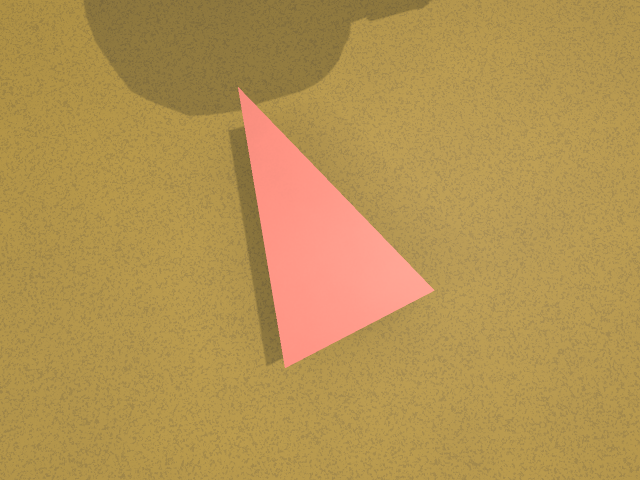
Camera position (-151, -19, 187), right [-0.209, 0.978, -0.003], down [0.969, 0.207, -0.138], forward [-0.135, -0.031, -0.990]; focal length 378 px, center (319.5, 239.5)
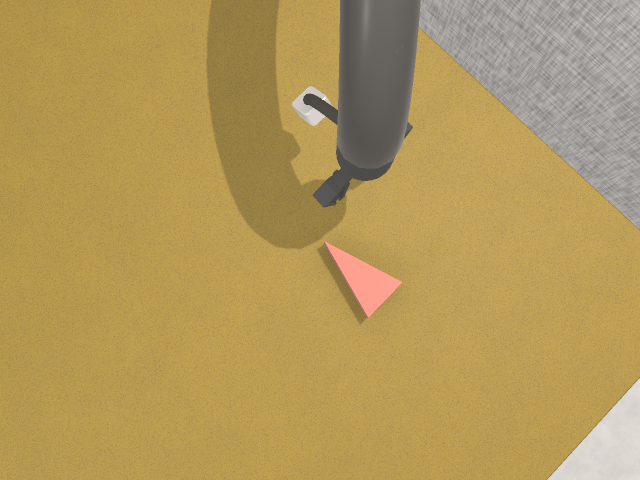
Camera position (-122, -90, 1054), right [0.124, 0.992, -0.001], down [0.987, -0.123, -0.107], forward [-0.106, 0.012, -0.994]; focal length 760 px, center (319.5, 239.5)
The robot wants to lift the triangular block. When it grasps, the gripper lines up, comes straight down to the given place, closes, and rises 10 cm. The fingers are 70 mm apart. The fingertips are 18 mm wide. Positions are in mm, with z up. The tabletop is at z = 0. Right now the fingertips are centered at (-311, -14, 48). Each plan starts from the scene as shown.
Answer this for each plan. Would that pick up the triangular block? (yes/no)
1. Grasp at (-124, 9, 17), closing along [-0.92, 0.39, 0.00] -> no
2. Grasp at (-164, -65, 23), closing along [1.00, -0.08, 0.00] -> no
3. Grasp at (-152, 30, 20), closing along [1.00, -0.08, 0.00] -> no
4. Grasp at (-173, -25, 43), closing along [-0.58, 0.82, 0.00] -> no
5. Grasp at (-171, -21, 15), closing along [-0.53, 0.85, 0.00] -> yes
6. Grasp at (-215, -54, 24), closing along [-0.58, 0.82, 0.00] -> yes
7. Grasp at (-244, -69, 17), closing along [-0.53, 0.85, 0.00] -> no
